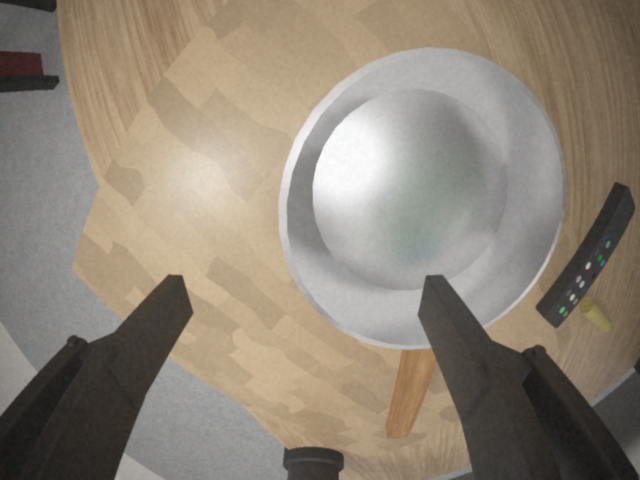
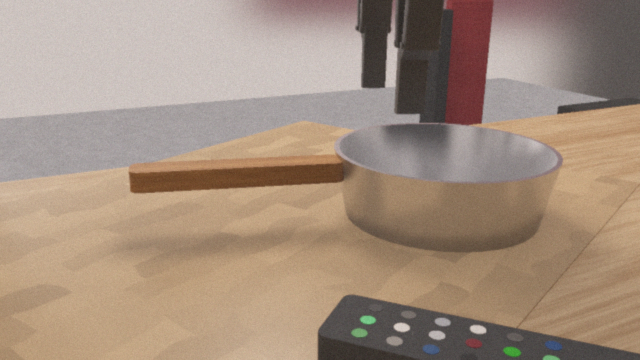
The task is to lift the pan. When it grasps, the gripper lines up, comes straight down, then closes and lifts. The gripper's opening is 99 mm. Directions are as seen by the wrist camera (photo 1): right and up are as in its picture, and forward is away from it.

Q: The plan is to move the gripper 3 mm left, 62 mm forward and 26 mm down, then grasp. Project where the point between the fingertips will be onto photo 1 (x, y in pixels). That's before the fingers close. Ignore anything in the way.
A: (303, 318)

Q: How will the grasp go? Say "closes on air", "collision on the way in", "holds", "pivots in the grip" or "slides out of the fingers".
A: collision on the way in
